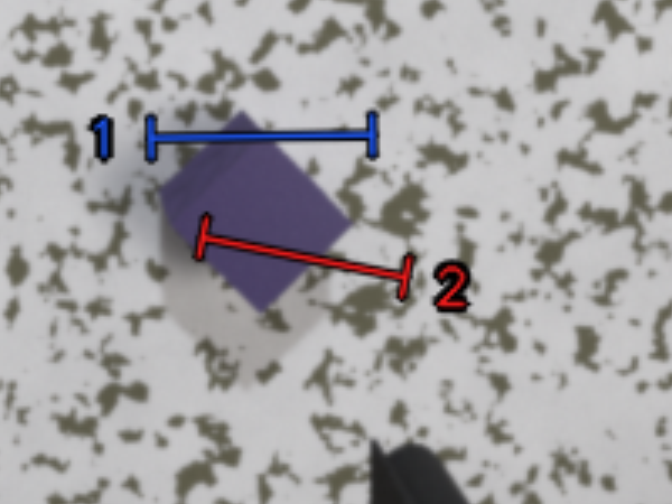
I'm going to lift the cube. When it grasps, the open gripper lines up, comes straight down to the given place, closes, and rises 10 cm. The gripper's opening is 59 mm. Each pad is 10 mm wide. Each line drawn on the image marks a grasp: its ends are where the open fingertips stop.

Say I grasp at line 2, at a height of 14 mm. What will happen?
A finger hits the cube on the way in.
